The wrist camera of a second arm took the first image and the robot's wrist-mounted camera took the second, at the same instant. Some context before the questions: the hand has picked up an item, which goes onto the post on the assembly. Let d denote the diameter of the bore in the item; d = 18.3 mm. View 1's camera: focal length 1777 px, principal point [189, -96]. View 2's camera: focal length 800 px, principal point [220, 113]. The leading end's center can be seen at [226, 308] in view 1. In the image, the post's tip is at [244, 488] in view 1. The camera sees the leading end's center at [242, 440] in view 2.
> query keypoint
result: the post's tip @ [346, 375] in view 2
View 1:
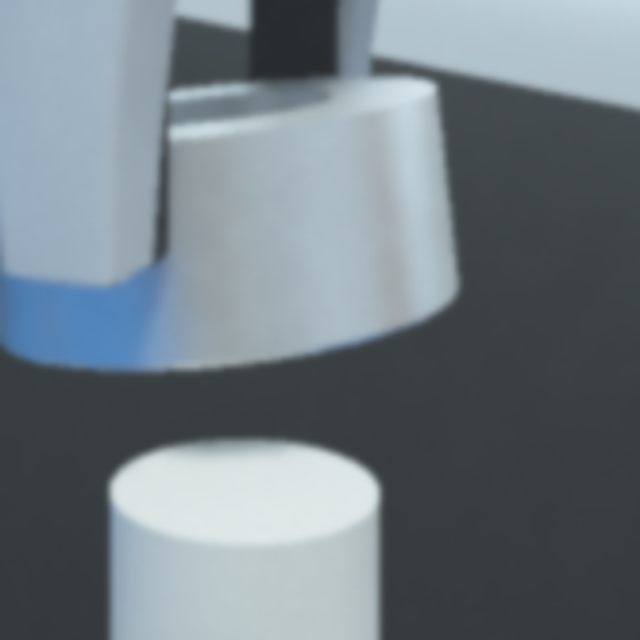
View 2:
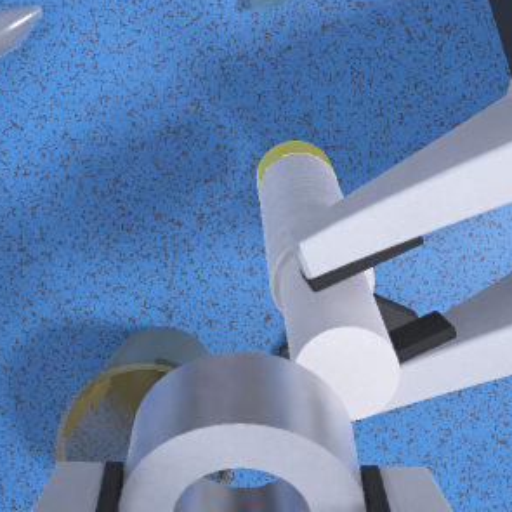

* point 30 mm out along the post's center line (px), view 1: [245, 1]
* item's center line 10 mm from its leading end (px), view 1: [211, 168]
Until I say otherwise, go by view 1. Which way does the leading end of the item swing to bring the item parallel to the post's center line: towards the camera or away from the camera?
away
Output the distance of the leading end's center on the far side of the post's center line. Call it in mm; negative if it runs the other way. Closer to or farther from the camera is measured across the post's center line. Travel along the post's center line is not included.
17.4
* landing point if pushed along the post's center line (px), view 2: [241, 415]
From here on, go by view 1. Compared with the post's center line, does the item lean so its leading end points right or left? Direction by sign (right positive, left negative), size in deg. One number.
6
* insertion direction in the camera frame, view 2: [0.01, -0.25, 0.97]
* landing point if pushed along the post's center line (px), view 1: [226, 393]
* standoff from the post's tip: 6.1 mm
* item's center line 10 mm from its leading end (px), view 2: [242, 495]
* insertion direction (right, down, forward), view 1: [0.00, 1.00, 0.06]
